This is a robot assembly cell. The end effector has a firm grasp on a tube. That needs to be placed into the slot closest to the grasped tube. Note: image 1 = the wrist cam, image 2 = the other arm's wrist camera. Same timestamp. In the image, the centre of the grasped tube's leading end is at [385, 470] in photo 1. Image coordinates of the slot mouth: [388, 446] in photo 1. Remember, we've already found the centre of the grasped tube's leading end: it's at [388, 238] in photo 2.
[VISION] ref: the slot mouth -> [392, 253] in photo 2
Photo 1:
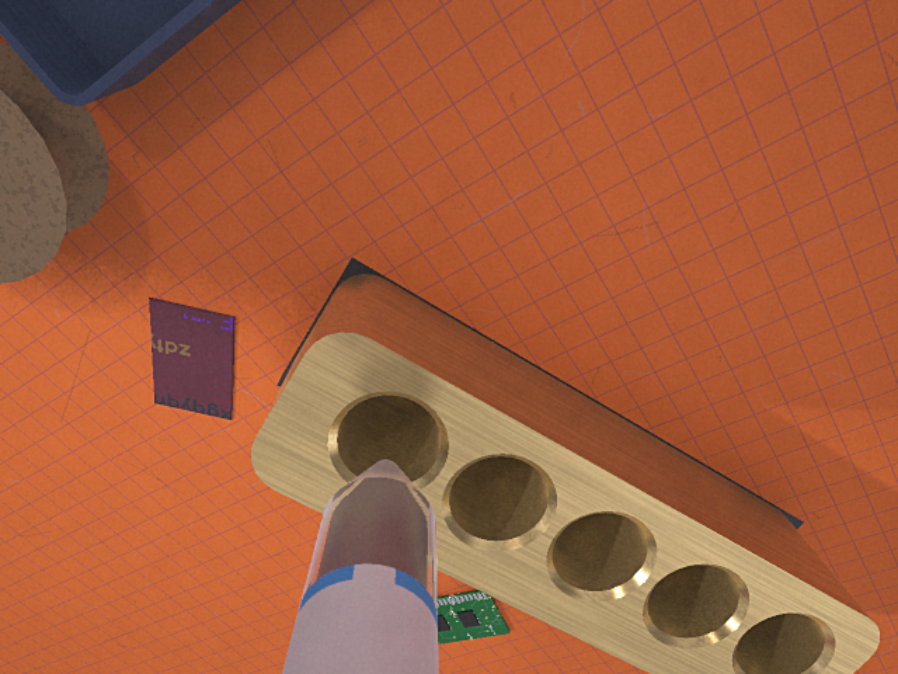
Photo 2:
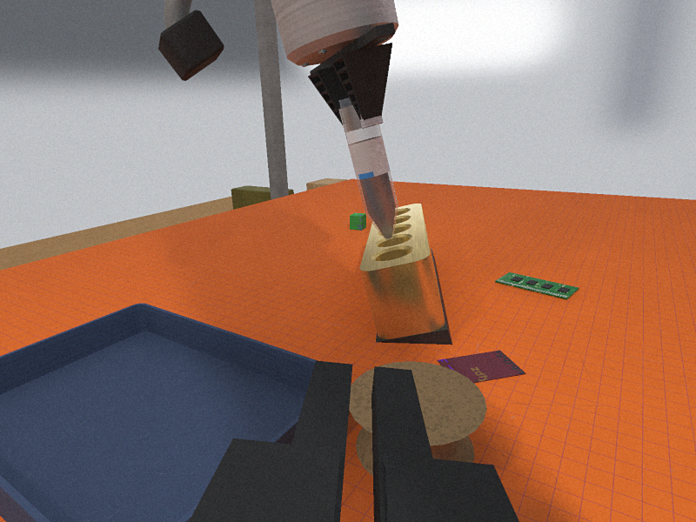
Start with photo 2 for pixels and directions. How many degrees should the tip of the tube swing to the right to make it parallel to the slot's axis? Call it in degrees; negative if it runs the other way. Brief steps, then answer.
Tip at [388, 238]
50 mm back along its center line: [372, 170]
If it were straight, that would be at [372, 170]
The difference has a component of 0.0 px to the right
At about 1.46 px/mm, that's 0.0 / 1.46 = 0.0 mm
Its tail end leans asin(0.0 / 50) = 0° that way
Final answer: 0
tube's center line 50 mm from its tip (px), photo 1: [366, 633]
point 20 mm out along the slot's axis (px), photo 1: [383, 491]
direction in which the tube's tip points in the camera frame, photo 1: [-0.03, -0.35, 0.94]
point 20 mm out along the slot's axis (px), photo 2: [386, 227]
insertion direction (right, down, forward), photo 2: [0.25, 0.92, 0.29]
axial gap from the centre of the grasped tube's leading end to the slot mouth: 11.2 mm
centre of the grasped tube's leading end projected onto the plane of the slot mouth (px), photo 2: [392, 253]
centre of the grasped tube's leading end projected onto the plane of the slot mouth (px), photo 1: [388, 446]

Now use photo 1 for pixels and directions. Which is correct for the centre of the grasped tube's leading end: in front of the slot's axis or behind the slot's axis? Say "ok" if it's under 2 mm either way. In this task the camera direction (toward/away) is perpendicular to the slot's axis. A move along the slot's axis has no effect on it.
ok
